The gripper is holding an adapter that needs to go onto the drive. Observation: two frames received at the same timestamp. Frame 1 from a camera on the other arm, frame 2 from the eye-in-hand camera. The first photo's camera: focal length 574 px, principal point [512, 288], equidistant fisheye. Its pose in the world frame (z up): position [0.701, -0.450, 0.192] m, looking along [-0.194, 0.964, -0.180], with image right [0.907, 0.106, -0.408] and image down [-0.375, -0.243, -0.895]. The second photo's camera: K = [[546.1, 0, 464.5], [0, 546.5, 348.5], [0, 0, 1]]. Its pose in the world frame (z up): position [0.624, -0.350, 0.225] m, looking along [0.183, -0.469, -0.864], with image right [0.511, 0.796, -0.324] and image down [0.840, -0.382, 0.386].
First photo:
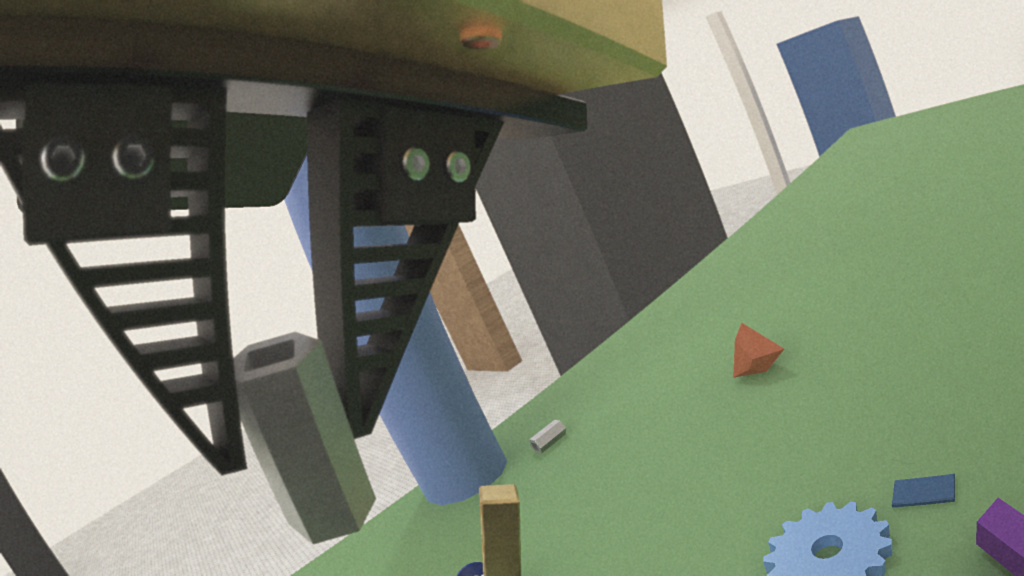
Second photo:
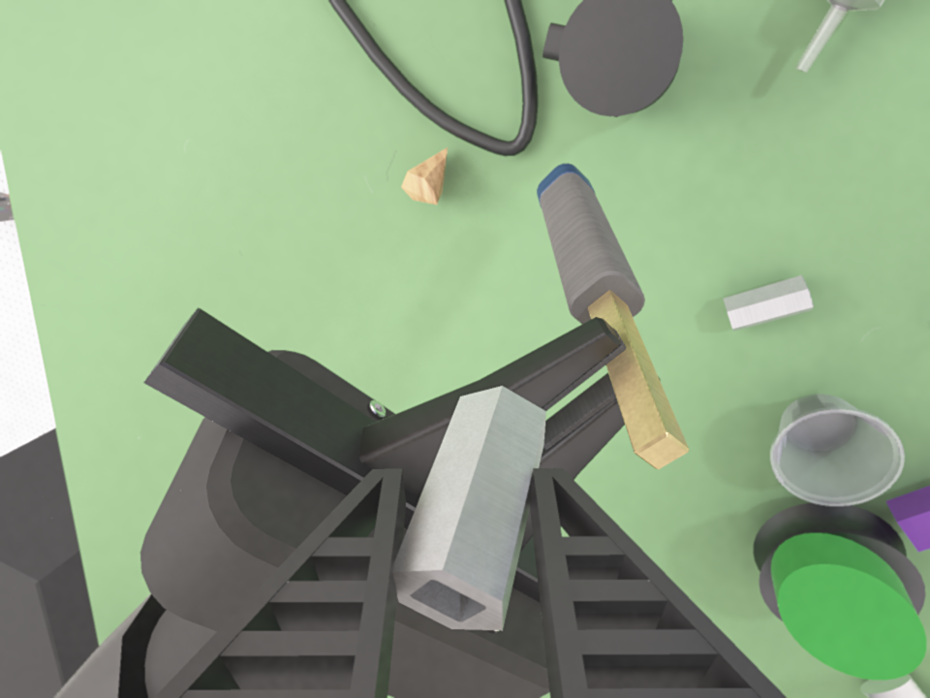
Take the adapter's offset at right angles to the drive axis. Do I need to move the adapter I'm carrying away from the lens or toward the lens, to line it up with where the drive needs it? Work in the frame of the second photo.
I need to move it away from the lens.
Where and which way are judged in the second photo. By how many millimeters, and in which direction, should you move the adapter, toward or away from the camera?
16.4 mm away from the camera
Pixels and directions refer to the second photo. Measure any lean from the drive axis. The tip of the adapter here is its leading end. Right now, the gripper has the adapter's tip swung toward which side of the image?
Right
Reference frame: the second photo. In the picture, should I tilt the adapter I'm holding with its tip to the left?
Yes
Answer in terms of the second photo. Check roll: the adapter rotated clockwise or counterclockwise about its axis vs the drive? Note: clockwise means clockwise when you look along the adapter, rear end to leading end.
counterclockwise
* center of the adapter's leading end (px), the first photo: [332, 513]
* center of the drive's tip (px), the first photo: [498, 492]
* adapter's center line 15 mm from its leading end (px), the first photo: [298, 431]
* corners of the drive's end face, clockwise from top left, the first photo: [481, 485], [513, 484], [516, 498], [483, 500]
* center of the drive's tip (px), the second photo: [662, 453]
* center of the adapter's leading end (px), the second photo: [503, 419]
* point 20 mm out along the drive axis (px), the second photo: [707, 573]
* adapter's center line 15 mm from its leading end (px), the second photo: [475, 508]
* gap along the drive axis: 1.9 mm
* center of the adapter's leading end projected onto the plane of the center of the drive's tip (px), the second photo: [502, 409]
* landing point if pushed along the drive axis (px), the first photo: [334, 524]
